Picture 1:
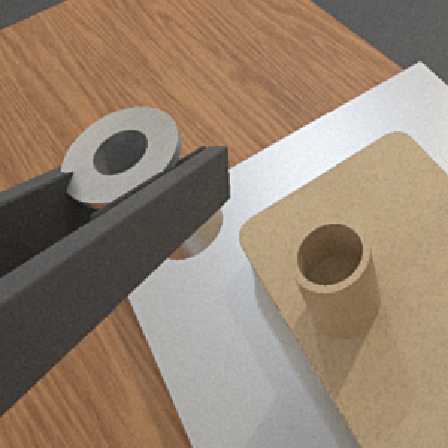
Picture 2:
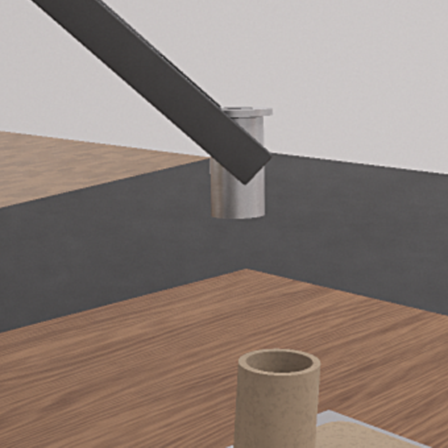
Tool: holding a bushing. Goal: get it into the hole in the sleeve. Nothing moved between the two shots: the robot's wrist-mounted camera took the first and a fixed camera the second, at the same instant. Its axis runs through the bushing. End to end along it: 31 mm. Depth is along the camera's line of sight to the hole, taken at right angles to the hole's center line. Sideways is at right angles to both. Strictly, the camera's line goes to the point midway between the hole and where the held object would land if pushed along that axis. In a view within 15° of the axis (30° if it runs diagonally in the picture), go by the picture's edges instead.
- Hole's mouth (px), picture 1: (330, 253)
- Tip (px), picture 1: (188, 226)
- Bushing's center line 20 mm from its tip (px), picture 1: (148, 182)
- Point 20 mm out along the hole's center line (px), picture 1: (318, 216)
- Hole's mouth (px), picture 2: (279, 361)
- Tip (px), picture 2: (238, 214)
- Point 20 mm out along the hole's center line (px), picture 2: (284, 291)
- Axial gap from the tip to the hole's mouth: 36.1 mm
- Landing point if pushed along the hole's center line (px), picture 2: (231, 334)
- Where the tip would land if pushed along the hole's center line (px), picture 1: (231, 294)
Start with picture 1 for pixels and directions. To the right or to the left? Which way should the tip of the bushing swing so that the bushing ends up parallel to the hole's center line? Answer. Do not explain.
Left
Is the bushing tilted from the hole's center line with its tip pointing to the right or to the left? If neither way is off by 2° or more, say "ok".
Right
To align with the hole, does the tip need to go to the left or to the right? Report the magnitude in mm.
27.2 mm right
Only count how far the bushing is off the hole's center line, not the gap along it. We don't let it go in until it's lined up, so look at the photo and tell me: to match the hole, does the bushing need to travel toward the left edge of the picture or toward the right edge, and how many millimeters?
Toward the right edge, 27.2 mm
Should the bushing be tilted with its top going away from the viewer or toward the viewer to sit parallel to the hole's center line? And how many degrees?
1.1° away
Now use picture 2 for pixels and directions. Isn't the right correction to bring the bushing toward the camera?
Yes
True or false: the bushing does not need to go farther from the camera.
True
